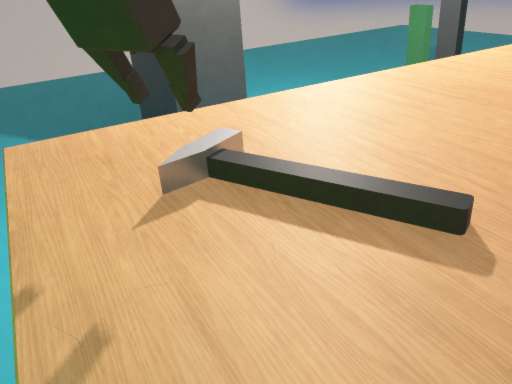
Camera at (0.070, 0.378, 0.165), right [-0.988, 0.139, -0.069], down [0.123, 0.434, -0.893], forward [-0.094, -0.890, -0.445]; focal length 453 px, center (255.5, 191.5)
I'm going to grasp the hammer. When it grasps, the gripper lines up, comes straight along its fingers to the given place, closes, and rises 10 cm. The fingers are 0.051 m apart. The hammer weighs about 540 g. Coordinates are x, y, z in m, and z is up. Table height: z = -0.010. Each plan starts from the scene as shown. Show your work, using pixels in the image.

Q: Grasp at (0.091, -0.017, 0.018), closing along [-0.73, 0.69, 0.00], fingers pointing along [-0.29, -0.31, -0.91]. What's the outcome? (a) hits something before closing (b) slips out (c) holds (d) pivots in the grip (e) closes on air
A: Open fingertips: (164, 146) and (204, 155)
Their height above the table: 0.028 m
Way in: clear.
The fingers overlap it by 0.002 m from their tips.
They meet a corner or a slope.
That's too steep for friction to hold.
Answer: b

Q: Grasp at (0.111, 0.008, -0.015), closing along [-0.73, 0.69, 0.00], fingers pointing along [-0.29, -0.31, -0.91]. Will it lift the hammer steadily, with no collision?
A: Open fingertips: (147, 192) and (187, 204)
Their height above the table: -0.005 m
Way in: a finger hits the table at (136, 191).
Answer: No
